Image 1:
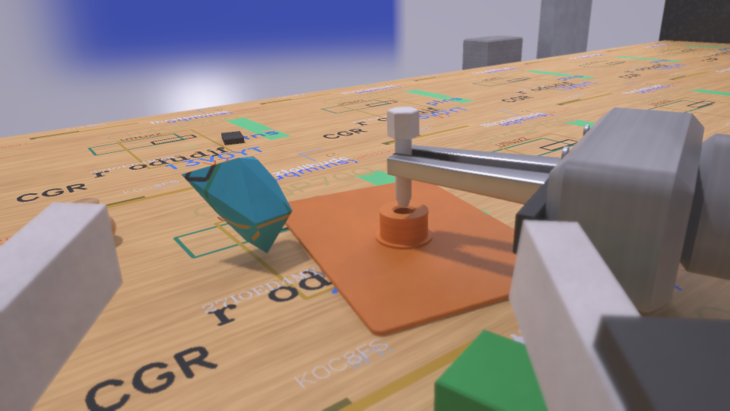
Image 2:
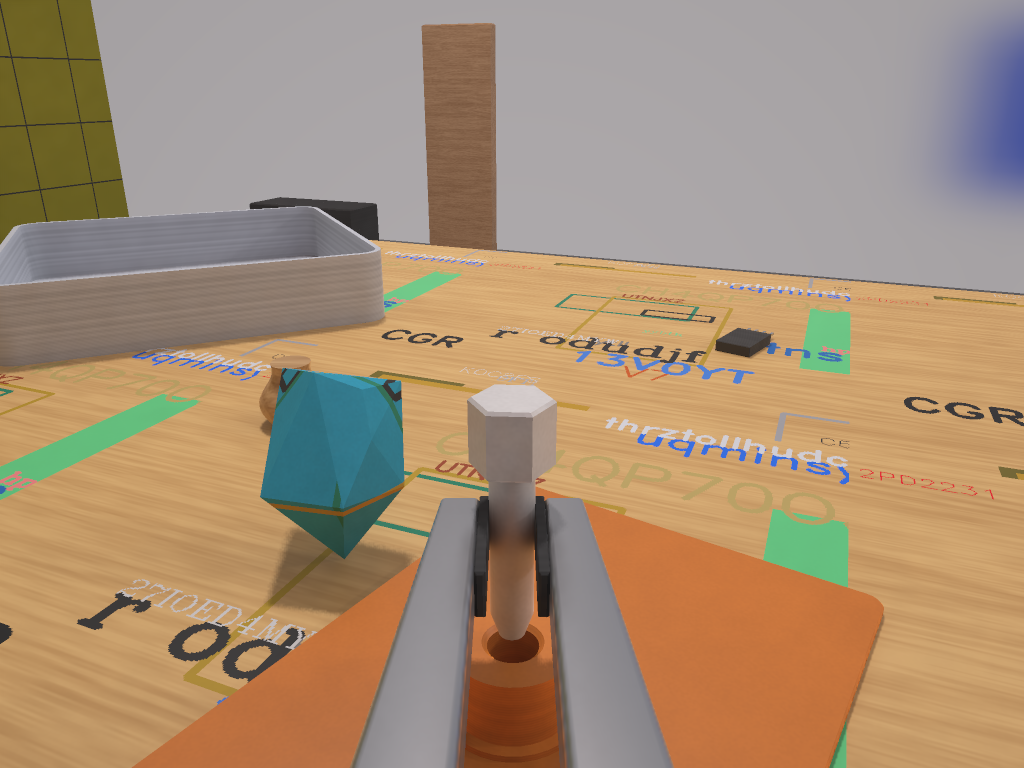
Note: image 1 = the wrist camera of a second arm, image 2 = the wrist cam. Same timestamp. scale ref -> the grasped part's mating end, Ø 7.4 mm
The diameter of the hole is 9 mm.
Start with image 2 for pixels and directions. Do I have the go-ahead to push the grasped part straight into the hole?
Yes. It's lined up and straight, so slide it straight in.
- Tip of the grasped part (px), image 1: [403, 205]
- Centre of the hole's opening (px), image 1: [403, 209]
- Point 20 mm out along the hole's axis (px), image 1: [403, 166]
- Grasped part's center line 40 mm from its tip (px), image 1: [403, 116]
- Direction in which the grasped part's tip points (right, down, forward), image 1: [0.03, 0.93, 0.37]
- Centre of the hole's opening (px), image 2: [513, 641]
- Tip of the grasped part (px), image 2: [512, 631]
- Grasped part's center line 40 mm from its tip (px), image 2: [512, 416]
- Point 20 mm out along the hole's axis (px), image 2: [513, 541]
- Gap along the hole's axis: 2 mm
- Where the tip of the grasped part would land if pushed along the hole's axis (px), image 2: [511, 641]
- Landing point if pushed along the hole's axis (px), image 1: [403, 209]

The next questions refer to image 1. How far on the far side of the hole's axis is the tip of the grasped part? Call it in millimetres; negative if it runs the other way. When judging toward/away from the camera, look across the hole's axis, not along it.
0

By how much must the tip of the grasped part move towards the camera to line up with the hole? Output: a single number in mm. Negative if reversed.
0
